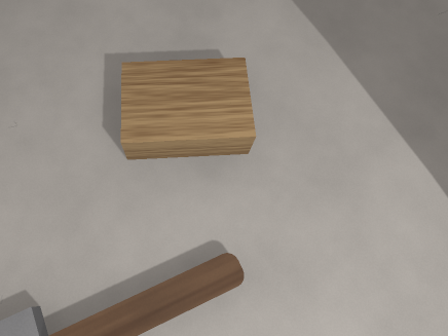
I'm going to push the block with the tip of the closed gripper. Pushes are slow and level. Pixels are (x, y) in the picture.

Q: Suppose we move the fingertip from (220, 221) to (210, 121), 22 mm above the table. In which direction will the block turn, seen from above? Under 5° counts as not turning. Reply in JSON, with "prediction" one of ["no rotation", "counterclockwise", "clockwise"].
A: {"prediction": "counterclockwise"}
